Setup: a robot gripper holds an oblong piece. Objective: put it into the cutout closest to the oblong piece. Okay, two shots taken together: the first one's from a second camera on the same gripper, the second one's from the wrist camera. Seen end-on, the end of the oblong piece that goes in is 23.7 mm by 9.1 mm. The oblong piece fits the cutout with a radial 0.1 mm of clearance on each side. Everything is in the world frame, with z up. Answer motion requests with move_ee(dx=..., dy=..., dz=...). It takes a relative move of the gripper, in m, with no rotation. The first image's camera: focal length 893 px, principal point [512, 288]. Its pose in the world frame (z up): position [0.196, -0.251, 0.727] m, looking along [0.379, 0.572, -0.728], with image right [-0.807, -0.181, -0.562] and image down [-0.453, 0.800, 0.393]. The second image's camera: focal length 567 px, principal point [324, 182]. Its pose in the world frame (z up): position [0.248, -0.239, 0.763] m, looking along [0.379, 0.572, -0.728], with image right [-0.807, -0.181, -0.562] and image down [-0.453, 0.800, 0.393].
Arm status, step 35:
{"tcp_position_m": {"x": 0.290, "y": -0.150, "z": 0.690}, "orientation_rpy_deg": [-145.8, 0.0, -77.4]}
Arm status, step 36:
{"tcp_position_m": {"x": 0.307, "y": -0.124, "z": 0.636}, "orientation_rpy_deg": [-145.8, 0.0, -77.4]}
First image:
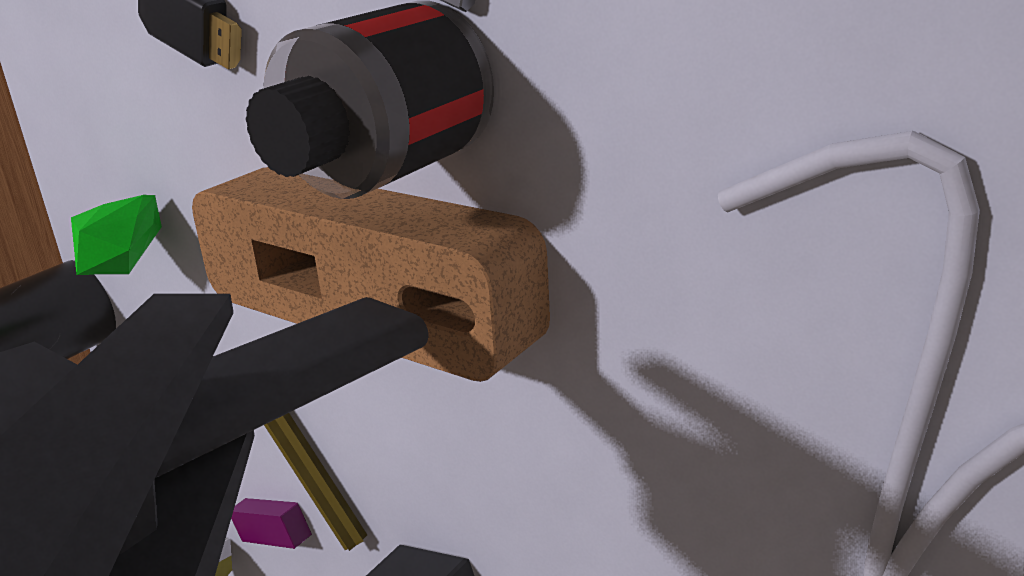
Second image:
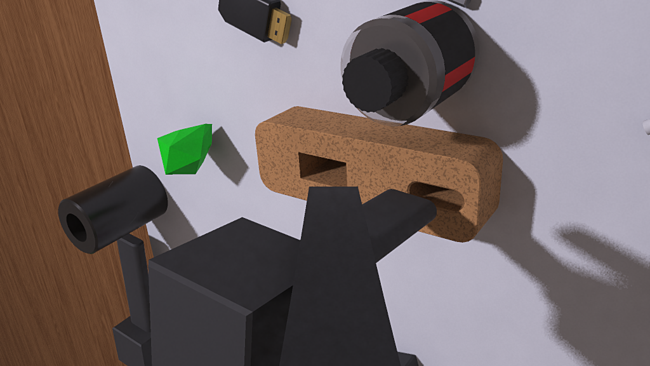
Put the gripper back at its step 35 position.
move_ee(dx=-0.017, dy=-0.026, dz=0.054)
